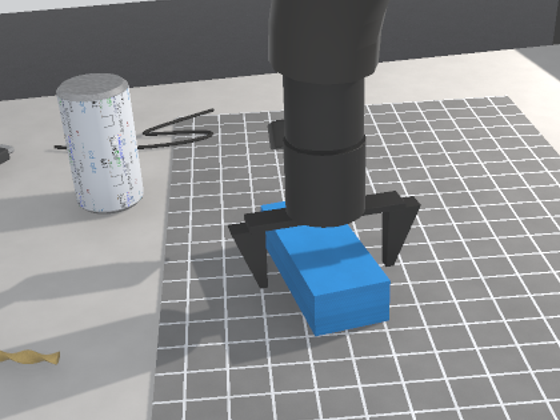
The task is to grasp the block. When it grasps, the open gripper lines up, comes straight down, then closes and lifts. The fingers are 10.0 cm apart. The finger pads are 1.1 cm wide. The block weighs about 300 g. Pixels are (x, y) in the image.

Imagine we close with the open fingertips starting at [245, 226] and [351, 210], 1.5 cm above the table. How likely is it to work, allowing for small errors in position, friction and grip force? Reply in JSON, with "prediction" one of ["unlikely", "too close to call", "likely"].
{"prediction": "too close to call"}
